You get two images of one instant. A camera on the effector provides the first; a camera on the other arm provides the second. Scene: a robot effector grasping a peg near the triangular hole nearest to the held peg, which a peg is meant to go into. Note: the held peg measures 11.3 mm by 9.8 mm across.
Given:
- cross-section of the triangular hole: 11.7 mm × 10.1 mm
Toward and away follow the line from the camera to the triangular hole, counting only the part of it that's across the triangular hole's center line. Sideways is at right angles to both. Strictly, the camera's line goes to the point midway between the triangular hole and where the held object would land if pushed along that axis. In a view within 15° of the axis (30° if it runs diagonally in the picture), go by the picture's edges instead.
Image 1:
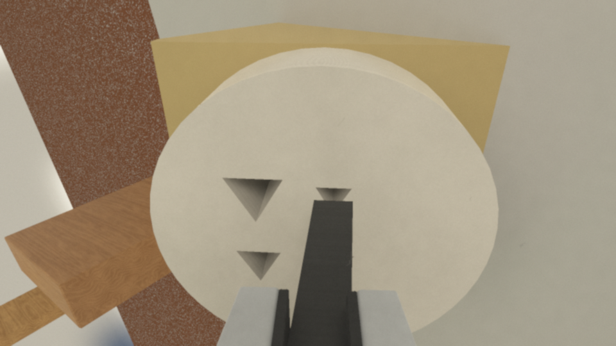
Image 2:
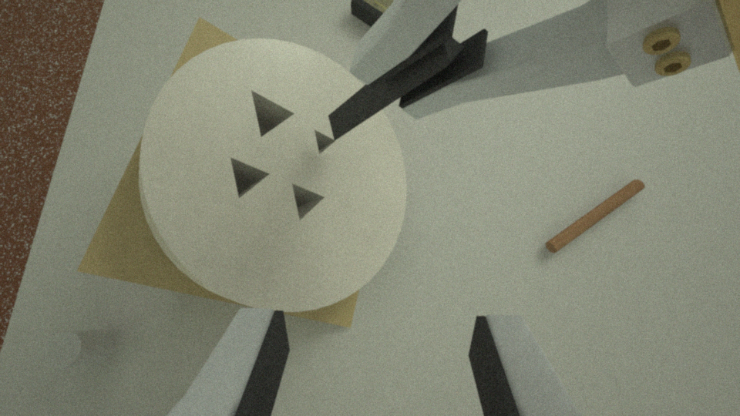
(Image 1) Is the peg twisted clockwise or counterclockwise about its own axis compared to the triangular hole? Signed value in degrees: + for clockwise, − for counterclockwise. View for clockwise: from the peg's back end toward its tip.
-2

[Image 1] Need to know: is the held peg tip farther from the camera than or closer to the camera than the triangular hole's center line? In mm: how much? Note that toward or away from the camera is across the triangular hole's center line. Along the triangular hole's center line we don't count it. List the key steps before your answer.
Image 1: tip at [333, 208], triangular hole at [333, 196]
Image 2: tip at [337, 128], triangular hole at [323, 141]
Let g be the gap along the axis, d the offset away from image 1's camera, and s the offset to the right in image 1
s ≈ 0.1 mm
In image 1 it looks 3.5 mm out along the axis: 0.53 g + 0.85 d = 3.5
In image 2 it looks 8.2 mm out along the axis: 0.54 g - 0.67 d + 0.5 s = 8.2
Solving: g = 11.4 mm, d = -3.0 mm
So: 3.0 mm closer

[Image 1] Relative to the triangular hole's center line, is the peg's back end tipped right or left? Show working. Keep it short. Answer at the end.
Tip at [333, 208]
30 mm back along its center line: [326, 283]
If it were straight, that would be at [331, 283]
The difference has a component of 5.4 px left
At about 4.45 px/mm, that's 5.4 / 4.45 = 1.2 mm
Its back end leans asin(1.2 / 30) = 2° that way, so its tip points right
So: left
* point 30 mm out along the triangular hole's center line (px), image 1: [331, 259]
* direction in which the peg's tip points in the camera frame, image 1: [0.11, -0.48, 0.87]
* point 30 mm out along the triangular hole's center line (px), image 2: [358, 119]
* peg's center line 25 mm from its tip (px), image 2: [367, 106]
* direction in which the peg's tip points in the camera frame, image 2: [-0.54, 0.14, 0.83]
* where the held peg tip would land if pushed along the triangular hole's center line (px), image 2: [325, 135]
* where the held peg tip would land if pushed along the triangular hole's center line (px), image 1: [333, 189]

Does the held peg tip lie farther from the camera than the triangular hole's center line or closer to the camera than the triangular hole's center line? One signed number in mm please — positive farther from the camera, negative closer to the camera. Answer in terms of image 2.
2.5

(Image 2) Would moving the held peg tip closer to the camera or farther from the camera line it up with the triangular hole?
closer

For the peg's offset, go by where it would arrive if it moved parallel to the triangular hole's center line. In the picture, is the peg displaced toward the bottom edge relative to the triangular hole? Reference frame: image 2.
No

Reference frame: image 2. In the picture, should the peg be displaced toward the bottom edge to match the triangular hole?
Yes
